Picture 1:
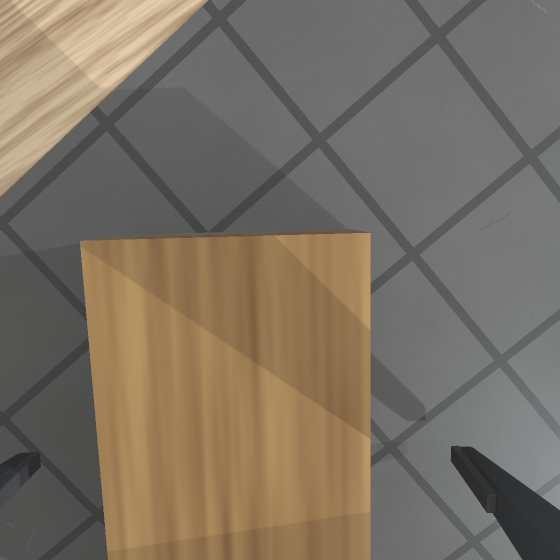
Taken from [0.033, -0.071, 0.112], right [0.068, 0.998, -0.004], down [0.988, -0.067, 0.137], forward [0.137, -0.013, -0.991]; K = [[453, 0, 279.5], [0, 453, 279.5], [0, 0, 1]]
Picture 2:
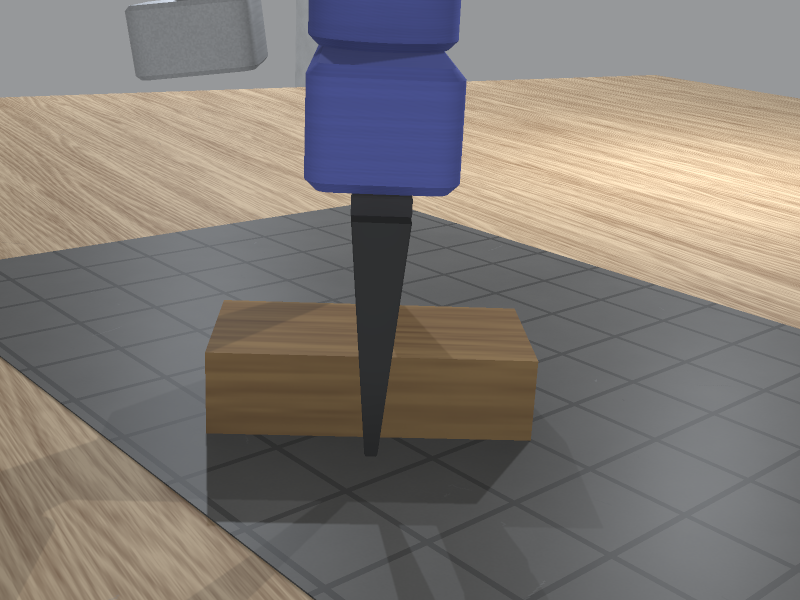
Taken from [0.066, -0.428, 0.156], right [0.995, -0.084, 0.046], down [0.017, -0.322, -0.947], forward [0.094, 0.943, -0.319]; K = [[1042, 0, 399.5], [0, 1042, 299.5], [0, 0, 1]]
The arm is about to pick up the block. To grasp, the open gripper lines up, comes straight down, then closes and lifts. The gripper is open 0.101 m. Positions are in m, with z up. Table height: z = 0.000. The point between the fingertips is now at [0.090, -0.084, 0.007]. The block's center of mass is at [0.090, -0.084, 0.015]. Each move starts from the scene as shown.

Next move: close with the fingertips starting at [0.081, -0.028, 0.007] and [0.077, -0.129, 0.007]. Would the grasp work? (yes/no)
yes

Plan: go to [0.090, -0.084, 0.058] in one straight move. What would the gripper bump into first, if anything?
Nothing

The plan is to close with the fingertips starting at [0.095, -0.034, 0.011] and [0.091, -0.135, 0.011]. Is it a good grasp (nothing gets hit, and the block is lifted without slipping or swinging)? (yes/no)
yes

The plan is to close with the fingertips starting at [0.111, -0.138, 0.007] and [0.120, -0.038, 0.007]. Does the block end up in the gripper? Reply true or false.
true

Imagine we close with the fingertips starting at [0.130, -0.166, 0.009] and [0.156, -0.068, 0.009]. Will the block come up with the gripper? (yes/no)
no

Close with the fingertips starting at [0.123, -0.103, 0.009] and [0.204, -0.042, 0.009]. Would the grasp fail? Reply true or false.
true

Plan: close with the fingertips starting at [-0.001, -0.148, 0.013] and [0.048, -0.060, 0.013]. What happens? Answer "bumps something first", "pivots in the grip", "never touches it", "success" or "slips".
bumps something first

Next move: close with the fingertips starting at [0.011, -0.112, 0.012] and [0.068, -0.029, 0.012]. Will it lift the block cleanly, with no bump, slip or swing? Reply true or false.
false

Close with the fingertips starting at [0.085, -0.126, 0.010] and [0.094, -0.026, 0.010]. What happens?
It's held firmly, and lifts cleanly.

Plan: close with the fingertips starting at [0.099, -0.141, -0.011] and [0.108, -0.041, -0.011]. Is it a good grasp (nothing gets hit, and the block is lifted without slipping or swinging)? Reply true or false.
false
